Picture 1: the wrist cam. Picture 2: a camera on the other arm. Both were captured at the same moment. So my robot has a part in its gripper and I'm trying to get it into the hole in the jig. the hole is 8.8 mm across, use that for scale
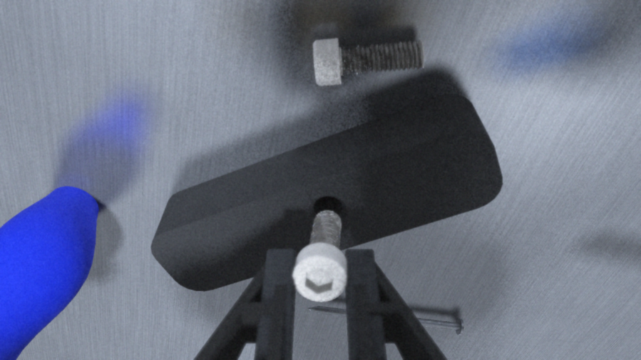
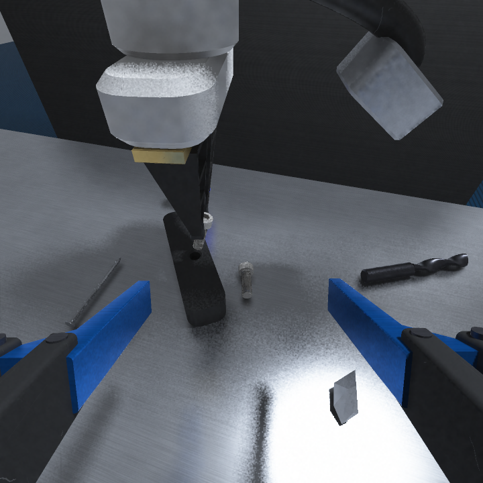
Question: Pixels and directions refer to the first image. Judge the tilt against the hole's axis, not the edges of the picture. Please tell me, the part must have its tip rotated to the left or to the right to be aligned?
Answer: To the left.
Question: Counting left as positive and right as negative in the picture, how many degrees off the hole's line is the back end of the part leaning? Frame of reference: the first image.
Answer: 4.2°
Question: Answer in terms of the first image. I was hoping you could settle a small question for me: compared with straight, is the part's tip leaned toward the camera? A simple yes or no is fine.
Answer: No
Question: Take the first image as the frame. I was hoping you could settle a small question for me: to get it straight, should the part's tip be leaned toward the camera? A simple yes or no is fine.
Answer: Yes
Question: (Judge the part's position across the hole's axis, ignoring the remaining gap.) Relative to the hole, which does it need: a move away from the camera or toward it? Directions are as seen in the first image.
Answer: away
